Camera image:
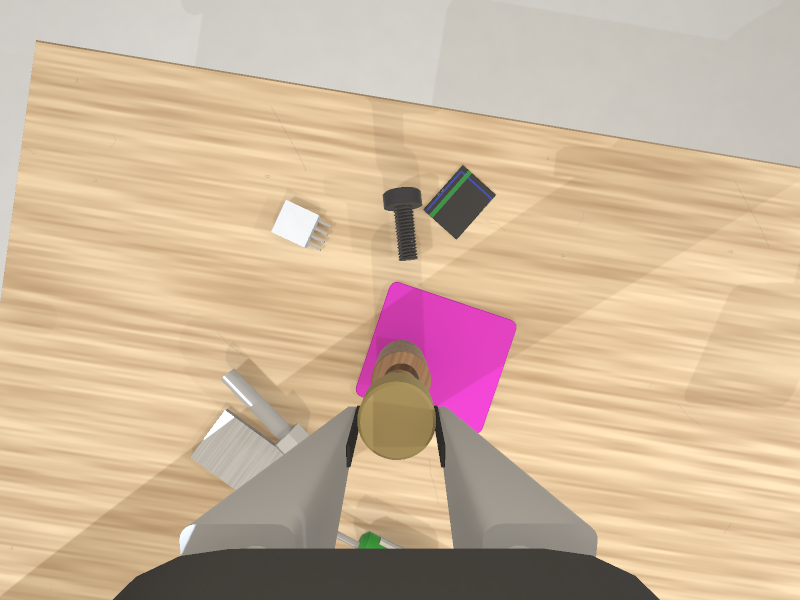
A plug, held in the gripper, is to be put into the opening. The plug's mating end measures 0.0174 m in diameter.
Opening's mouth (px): (401, 381)
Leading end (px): (399, 389)
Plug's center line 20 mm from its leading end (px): (398, 401)
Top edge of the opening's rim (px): (401, 363)
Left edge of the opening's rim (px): (383, 381)
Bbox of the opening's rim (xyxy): [383, 363, 419, 398]
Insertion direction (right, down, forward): [-0.01, -0.02, 1.00]
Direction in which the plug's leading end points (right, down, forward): [0.00, -0.02, 1.00]
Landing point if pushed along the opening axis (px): (399, 374)
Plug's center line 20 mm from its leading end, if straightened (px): (398, 401)

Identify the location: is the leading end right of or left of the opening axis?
Left

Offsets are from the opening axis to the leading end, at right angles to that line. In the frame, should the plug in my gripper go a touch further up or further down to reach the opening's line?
down

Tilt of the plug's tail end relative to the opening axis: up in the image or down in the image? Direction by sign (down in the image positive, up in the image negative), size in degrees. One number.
0
